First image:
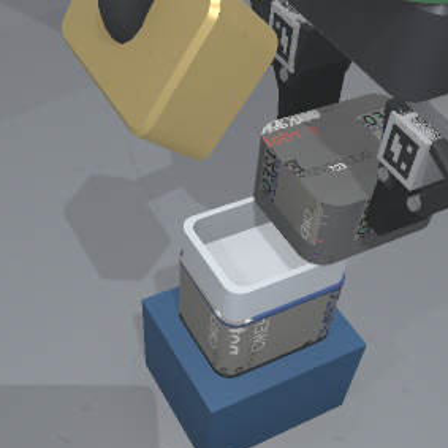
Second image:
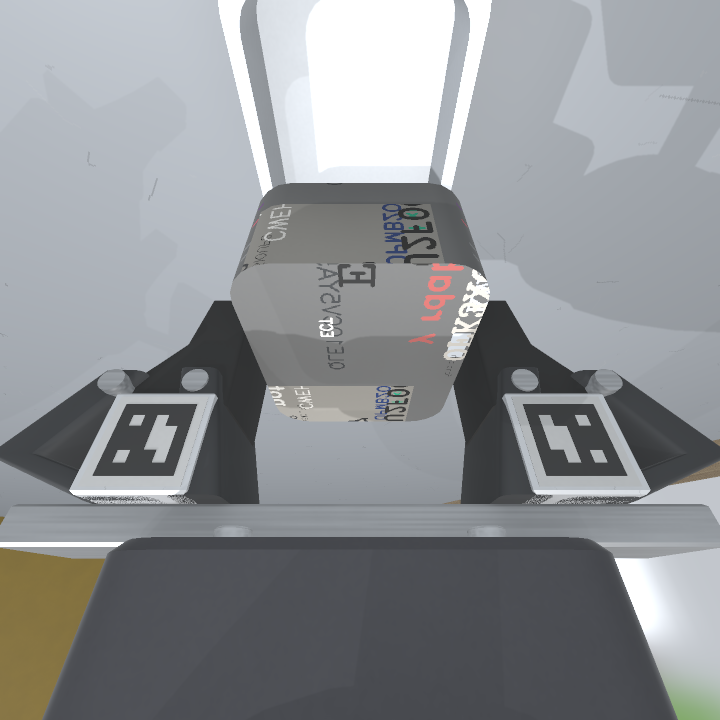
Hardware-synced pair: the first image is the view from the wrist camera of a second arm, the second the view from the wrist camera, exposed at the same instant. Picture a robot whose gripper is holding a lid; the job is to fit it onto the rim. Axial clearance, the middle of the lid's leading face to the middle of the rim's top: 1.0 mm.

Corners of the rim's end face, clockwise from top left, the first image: [177, 220], [297, 181], [358, 250], [232, 298]
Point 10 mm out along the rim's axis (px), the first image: [270, 215]
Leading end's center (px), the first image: [341, 206]

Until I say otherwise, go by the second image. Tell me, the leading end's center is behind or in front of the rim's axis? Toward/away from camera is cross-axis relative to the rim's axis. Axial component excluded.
Behind

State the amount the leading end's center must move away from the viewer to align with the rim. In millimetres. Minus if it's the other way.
-35.0
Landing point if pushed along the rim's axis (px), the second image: [359, 286]
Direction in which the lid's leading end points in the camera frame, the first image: [-0.07, 0.55, 0.83]

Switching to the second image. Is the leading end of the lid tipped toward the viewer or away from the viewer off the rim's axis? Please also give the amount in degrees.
0 deg
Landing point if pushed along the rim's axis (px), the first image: [341, 208]
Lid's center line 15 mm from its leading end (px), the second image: [359, 326]
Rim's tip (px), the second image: [356, 158]
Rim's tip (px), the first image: [267, 235]

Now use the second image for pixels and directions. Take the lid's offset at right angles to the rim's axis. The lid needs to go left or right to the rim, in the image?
Left

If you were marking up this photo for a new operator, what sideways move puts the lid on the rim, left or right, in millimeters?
Left, 1.1 mm
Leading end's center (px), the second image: [359, 288]
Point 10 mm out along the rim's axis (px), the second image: [355, 181]

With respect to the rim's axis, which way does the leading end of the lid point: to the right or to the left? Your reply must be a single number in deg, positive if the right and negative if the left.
0

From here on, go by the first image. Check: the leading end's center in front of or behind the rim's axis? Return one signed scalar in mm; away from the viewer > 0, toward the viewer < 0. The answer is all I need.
23.8

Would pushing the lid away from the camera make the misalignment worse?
Yes
